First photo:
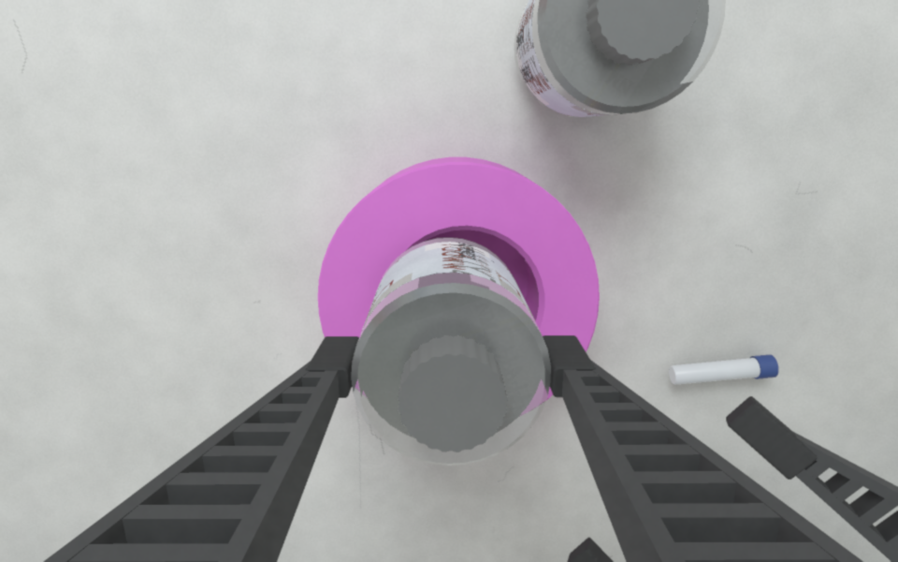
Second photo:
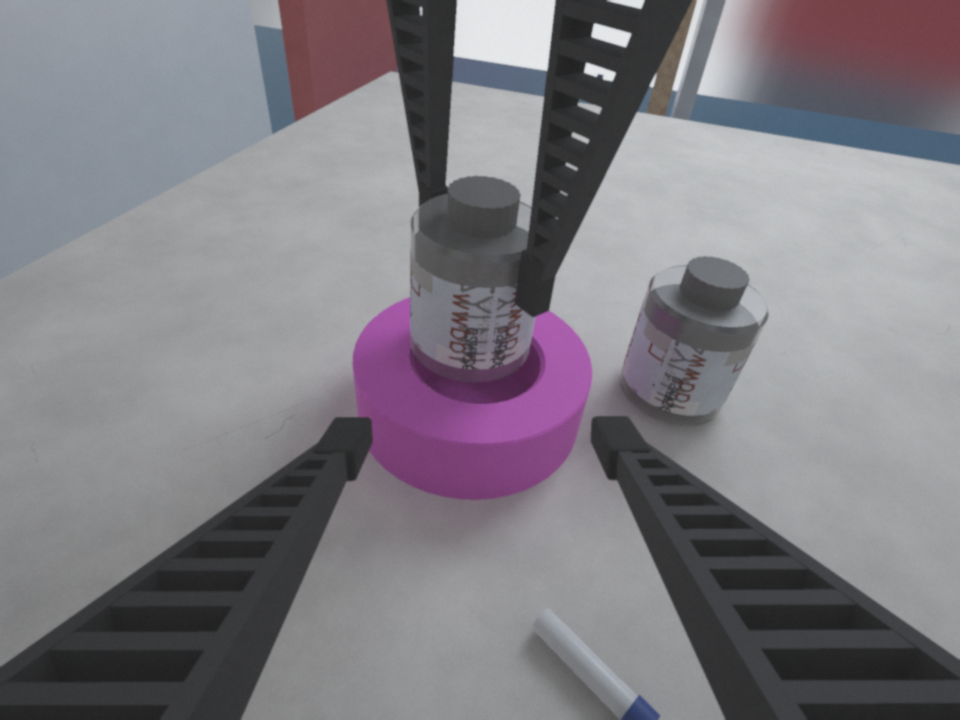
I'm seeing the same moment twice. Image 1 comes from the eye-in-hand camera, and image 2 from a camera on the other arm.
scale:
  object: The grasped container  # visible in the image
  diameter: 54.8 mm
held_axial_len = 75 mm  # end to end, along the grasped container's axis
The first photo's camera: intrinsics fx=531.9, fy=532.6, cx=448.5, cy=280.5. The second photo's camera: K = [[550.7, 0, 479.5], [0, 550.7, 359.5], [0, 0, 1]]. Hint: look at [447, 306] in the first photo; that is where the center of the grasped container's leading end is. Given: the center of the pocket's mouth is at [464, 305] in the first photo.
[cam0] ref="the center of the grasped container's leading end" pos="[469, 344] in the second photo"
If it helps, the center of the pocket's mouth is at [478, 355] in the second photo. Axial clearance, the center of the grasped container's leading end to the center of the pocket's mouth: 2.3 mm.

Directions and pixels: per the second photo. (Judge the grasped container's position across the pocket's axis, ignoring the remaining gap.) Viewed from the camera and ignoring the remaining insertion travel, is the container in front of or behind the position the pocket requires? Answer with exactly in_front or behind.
behind

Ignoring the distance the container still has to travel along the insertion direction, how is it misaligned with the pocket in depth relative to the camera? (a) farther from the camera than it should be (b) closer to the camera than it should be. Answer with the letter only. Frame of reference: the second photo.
a
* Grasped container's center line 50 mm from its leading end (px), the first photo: [450, 362]
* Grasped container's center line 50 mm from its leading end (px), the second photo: [478, 249]
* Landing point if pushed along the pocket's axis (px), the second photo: [469, 347]
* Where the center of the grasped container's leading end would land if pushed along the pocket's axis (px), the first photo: [447, 305]

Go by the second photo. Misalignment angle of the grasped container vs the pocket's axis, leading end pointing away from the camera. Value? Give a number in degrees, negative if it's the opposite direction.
0.9

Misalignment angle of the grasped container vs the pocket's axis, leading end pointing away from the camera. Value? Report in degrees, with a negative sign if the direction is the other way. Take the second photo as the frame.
0.9
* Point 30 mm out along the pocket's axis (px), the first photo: [466, 334]

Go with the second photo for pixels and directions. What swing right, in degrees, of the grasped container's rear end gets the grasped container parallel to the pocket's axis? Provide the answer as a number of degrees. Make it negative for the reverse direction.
-0.7
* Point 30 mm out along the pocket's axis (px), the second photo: [482, 301]
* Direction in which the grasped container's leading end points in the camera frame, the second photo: [-0.08, 0.74, 0.66]
